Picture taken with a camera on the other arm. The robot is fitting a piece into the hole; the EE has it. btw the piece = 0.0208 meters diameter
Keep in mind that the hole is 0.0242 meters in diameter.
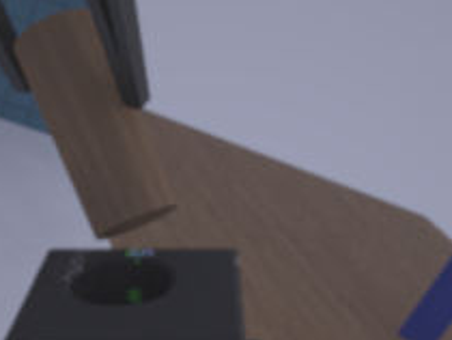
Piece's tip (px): [137, 222]
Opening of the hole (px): [121, 279]
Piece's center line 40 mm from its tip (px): [67, 59]
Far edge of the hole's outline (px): [120, 258]
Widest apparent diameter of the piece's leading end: 89 px
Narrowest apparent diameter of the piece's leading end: 11 px
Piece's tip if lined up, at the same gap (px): [118, 237]
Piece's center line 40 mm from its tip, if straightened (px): [126, 35]
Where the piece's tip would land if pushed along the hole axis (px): [139, 262]

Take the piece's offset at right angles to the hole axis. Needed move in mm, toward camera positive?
8.8 mm

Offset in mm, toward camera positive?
-8.8 mm

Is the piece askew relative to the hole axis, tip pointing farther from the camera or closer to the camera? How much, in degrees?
Closer, 29°

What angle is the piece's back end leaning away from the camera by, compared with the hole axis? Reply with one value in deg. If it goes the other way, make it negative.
+29

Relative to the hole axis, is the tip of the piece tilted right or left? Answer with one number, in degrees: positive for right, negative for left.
+20

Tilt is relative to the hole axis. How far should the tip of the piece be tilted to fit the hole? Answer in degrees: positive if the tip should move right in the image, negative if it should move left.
-20°
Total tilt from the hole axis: 34°
